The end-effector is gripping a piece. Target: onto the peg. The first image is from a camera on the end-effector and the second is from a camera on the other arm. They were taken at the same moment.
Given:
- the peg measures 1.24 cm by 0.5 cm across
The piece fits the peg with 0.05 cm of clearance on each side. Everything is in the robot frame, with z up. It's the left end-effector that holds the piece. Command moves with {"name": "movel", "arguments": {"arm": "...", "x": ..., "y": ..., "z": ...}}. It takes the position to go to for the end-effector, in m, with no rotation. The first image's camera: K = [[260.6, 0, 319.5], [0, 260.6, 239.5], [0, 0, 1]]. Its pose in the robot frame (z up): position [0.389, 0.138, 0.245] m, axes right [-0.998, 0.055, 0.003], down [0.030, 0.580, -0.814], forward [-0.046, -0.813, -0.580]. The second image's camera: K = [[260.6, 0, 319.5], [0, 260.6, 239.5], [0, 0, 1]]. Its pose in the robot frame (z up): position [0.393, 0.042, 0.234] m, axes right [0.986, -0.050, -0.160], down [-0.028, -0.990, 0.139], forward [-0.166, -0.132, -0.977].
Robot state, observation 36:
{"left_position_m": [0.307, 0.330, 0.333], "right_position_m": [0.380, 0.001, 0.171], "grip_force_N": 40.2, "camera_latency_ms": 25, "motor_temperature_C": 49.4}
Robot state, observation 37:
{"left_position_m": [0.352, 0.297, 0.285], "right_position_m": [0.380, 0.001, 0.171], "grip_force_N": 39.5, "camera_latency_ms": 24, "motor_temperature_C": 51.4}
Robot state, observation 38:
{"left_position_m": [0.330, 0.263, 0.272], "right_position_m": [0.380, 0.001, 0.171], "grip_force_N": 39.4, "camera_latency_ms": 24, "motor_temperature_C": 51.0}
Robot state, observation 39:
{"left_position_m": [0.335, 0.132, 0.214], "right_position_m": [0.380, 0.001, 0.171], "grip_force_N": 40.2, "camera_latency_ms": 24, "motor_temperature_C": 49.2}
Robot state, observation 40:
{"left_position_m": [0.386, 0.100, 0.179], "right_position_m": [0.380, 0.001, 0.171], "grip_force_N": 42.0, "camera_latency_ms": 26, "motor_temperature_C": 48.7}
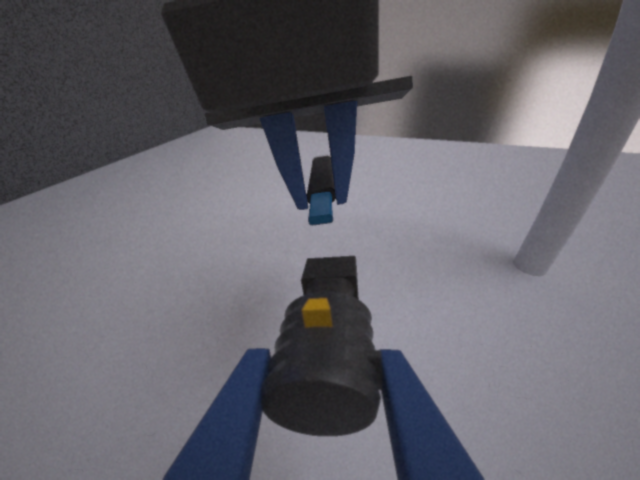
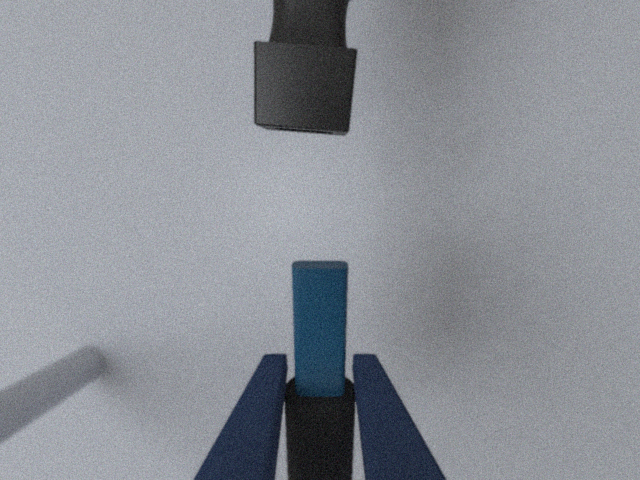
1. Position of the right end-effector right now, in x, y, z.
[0.380, 0.001, 0.171]
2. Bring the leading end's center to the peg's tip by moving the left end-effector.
{"name": "movel", "arguments": {"arm": "left", "x": 0.389, "y": 0.070, "z": 0.185}}
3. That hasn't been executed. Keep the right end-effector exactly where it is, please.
{"name": "movel", "arguments": {"arm": "right", "x": 0.380, "y": 0.001, "z": 0.171}}
